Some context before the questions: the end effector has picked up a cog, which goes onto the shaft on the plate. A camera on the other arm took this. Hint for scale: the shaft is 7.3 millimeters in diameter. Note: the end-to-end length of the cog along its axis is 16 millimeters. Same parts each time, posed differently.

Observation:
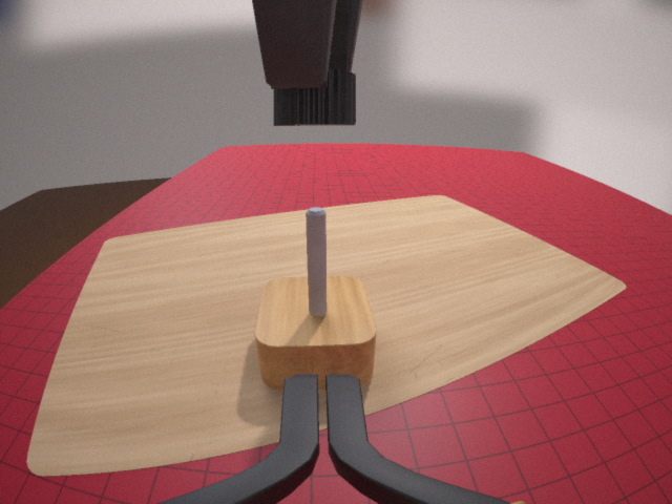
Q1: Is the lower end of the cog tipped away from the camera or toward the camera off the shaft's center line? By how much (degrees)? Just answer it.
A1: toward, 5 deg
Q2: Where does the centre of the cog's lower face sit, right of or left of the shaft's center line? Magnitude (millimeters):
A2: 0 mm
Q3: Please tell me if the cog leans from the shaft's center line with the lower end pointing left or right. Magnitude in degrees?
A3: 0 deg
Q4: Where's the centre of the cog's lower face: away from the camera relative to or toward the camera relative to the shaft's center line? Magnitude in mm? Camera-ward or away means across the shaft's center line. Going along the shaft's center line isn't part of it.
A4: toward, 5 mm
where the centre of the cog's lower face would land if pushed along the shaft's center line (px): (315, 213)
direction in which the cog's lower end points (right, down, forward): [-0.01, 0.95, 0.31]

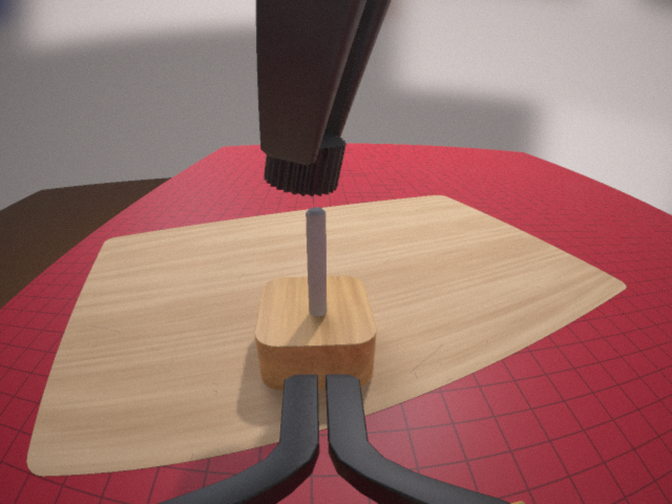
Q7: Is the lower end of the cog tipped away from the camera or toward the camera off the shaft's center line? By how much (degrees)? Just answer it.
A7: away, 8 deg
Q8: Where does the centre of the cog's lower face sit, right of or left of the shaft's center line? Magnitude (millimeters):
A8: left, 5 mm
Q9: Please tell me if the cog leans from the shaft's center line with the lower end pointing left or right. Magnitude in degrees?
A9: left, 10 deg
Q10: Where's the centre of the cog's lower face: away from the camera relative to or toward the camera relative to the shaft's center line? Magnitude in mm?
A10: away, 2 mm
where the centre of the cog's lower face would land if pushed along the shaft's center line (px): (301, 207)
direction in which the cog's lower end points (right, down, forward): [-0.19, 0.84, 0.50]

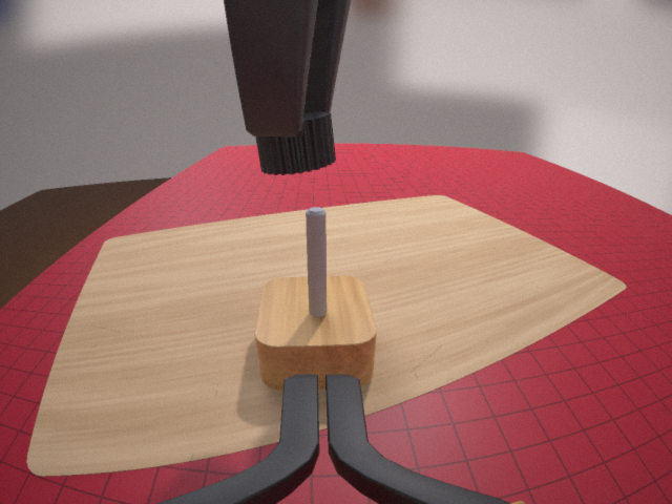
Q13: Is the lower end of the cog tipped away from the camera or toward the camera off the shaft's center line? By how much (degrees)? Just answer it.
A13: away, 3 deg
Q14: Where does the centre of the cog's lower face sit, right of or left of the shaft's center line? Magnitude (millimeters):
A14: left, 6 mm
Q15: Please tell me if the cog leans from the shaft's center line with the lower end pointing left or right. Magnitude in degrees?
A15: right, 7 deg
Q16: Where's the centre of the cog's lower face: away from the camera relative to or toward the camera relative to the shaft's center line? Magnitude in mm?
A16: away, 2 mm
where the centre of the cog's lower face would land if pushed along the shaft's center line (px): (299, 208)
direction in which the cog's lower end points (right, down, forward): [0.10, 0.88, 0.46]

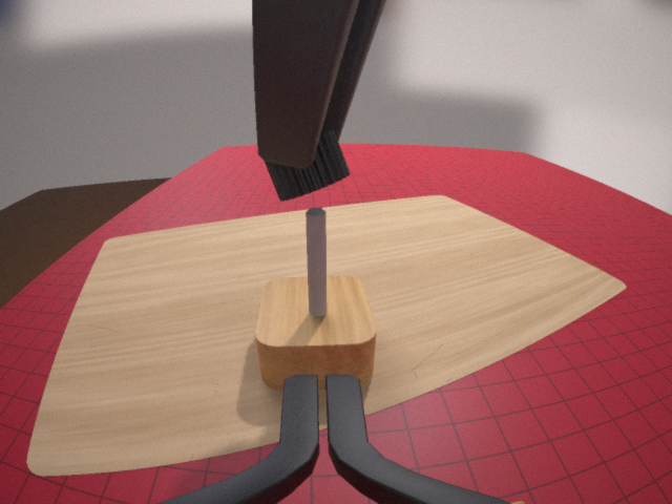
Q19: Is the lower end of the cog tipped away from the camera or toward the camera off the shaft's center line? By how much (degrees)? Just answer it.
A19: toward, 8 deg
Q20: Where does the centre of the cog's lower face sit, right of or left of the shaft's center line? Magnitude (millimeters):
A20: 0 mm
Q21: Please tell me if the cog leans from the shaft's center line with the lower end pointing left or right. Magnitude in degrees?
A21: right, 20 deg
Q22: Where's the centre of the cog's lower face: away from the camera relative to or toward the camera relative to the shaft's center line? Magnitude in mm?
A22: 0 mm
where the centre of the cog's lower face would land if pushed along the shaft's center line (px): (315, 209)
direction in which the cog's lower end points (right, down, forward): [0.34, 0.90, 0.28]

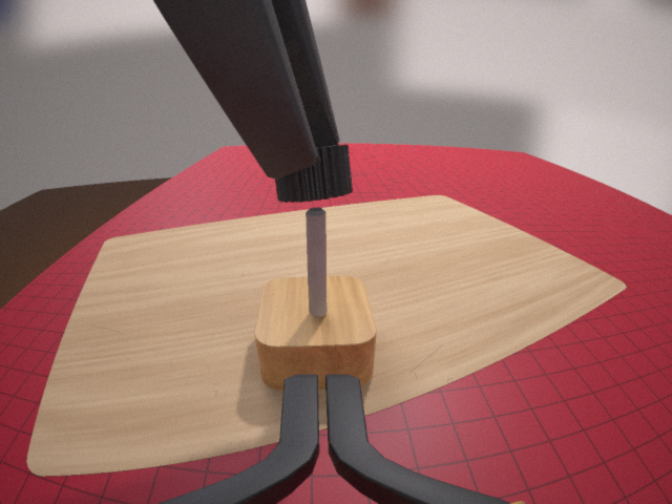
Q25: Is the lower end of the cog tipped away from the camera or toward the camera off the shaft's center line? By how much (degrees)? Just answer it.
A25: toward, 8 deg
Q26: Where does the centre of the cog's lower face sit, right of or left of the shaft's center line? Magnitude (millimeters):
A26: 0 mm
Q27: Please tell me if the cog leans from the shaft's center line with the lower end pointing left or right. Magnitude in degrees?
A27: right, 6 deg
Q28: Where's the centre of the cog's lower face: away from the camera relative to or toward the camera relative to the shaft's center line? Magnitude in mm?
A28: toward, 1 mm
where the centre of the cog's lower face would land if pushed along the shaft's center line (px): (315, 210)
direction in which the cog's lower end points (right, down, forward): [0.10, 0.96, 0.28]

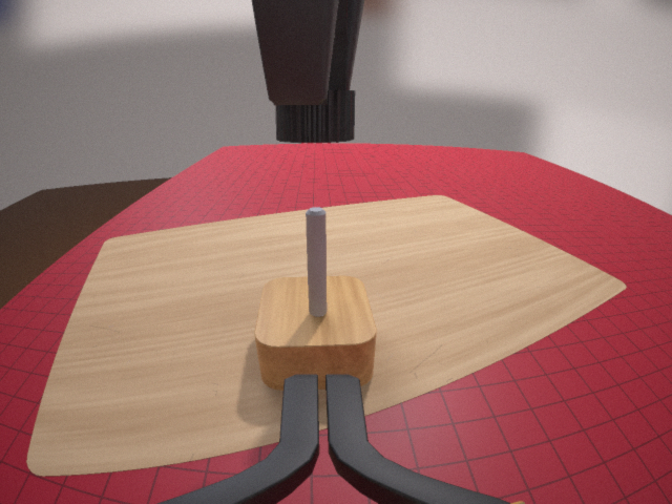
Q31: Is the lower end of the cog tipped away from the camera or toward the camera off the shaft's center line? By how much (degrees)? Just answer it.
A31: 0 deg
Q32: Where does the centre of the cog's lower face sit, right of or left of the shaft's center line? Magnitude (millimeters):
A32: 0 mm
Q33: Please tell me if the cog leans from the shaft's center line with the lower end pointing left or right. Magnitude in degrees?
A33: 0 deg
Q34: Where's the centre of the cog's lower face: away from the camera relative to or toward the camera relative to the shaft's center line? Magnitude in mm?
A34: 0 mm
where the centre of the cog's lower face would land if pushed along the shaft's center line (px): (315, 209)
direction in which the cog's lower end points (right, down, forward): [-0.01, 0.92, 0.40]

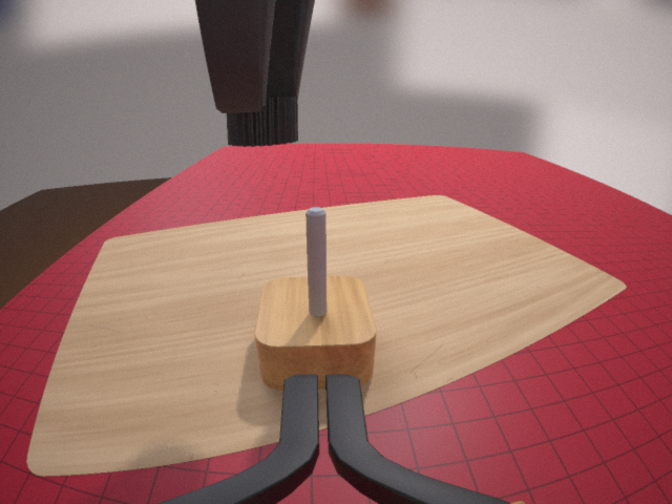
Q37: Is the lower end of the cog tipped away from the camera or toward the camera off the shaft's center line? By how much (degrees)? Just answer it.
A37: 0 deg
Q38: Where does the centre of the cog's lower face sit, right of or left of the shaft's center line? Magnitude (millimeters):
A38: left, 18 mm
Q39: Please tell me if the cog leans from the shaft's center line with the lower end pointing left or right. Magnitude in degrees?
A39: 0 deg
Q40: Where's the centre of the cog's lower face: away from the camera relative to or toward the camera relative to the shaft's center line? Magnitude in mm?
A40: away, 13 mm
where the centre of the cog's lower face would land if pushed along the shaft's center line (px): (265, 201)
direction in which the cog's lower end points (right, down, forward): [-0.01, 0.92, 0.40]

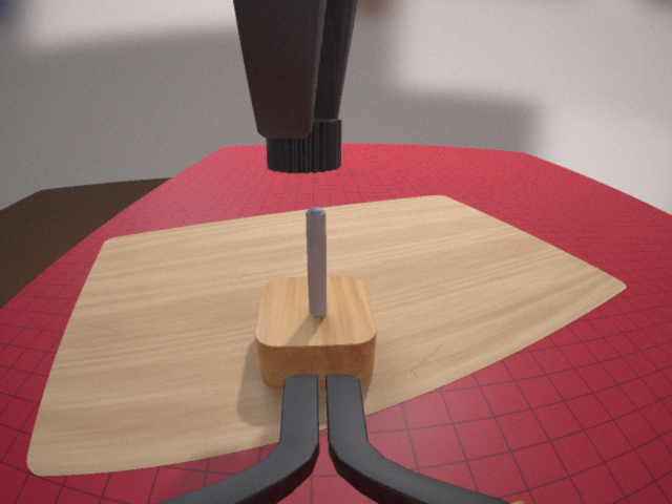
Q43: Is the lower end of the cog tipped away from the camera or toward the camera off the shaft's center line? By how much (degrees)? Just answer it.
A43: 0 deg
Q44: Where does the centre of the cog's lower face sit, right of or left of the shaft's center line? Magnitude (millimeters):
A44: left, 4 mm
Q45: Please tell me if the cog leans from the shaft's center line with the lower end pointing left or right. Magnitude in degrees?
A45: 0 deg
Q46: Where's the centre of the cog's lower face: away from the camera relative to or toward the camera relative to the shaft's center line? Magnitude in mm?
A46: away, 4 mm
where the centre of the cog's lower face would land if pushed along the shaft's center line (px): (304, 206)
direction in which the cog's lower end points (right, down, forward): [-0.01, 0.92, 0.40]
